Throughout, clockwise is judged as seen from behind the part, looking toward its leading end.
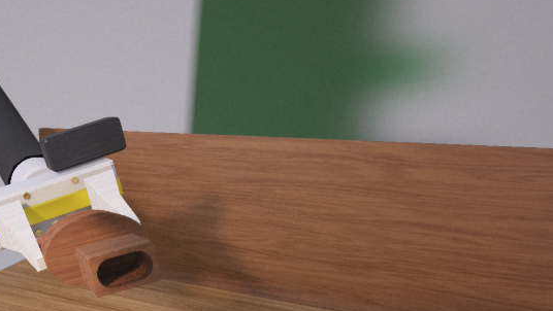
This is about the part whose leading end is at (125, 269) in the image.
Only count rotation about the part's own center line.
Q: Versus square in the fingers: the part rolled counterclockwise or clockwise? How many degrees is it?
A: 5° counterclockwise
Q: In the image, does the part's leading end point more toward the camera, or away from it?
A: toward
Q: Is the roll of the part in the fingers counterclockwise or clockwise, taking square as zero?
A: counterclockwise
